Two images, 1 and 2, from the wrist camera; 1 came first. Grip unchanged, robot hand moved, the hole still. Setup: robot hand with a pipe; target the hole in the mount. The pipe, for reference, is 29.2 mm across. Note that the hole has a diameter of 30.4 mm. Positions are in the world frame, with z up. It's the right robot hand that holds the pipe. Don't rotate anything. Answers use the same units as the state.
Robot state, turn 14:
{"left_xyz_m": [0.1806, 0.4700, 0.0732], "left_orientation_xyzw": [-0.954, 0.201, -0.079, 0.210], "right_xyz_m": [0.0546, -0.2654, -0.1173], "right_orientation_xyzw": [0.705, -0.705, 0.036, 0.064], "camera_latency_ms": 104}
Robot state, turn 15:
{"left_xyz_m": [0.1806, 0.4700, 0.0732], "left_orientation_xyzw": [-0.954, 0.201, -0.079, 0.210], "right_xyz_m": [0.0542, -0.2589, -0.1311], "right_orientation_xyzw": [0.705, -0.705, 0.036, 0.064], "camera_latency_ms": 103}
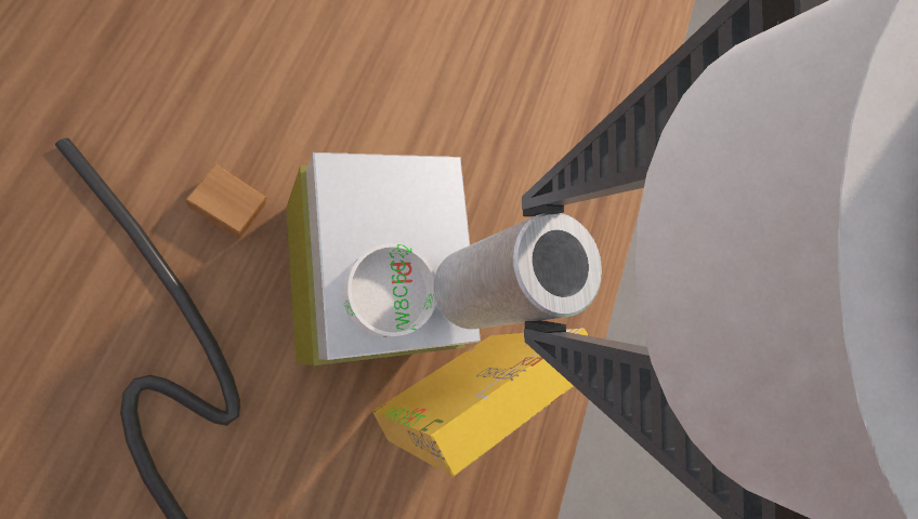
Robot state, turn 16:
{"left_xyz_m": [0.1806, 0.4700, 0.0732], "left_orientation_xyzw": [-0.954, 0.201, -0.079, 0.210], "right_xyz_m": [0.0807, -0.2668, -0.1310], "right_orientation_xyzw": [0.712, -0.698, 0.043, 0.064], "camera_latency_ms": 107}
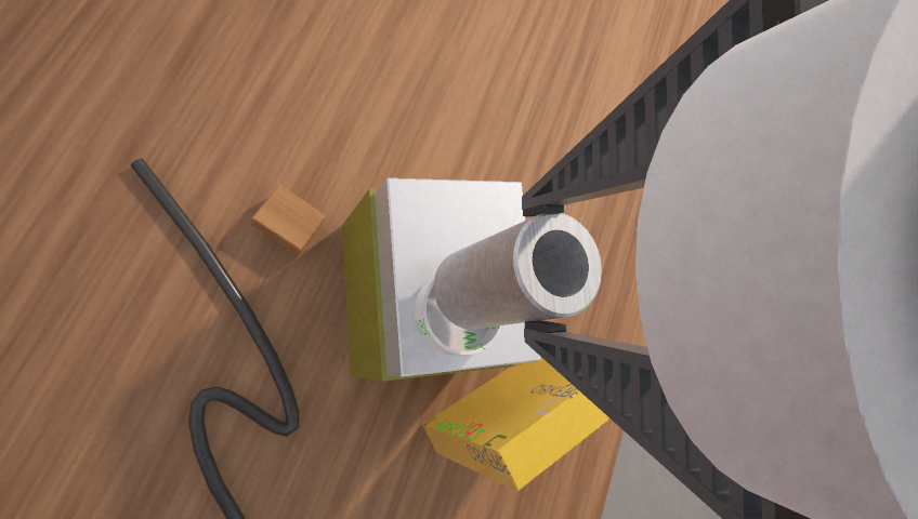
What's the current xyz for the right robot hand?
[0.0807, -0.2668, -0.1310]
